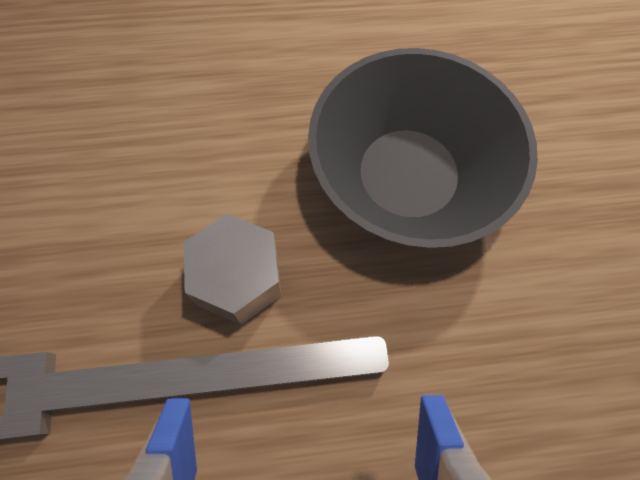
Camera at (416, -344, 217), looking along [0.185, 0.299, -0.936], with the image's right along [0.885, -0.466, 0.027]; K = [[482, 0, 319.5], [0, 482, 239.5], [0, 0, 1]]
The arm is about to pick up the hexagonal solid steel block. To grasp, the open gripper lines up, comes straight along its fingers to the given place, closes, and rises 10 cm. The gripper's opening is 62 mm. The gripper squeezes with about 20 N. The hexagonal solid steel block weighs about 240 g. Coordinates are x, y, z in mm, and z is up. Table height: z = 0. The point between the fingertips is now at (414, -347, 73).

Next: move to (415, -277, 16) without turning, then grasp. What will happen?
It's held firmly, and lifts cleanly.

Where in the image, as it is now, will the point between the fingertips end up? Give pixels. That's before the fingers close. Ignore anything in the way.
(234, 275)

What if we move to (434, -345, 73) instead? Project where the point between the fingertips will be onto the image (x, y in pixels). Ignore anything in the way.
(365, 390)

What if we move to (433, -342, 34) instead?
(345, 391)

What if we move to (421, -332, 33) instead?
(303, 382)
